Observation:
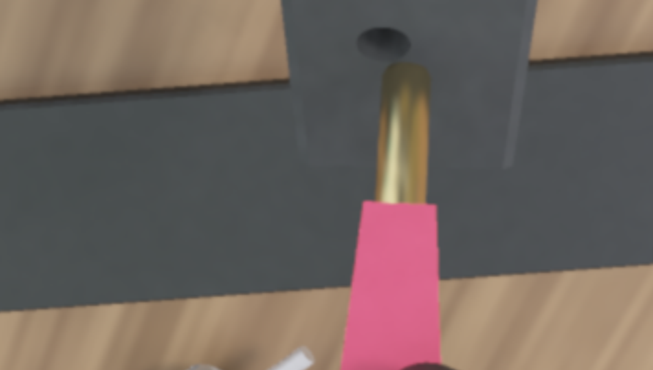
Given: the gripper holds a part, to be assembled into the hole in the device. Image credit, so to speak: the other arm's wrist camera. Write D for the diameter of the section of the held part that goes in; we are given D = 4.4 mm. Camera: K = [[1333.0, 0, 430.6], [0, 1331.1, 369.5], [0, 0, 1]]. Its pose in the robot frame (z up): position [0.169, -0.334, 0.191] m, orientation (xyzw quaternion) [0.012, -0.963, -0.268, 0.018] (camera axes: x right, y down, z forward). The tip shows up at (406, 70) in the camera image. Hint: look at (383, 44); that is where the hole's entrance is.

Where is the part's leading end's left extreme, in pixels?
(386, 69)
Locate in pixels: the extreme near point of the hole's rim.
(383, 27)
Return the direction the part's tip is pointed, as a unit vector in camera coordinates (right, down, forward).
[0.05, -0.99, 0.17]
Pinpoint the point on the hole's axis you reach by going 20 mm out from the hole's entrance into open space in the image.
(378, 244)
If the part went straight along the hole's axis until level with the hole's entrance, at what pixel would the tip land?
(407, 49)
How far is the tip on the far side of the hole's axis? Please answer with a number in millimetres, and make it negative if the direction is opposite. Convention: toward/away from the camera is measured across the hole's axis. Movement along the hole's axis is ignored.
0.6
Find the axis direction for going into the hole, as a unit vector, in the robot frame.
[-0.01, -0.58, -0.82]
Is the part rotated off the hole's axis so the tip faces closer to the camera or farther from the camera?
closer
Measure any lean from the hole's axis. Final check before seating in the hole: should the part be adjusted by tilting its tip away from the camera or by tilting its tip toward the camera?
It should be adjusted by tilting its tip 14° away from the camera.
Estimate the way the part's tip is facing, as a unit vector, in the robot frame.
[-0.04, -0.76, -0.65]
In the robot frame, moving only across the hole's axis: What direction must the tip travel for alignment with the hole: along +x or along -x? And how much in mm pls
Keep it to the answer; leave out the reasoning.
+x, 2.1 mm
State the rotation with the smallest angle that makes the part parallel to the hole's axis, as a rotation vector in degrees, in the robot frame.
[14, -1, 1]
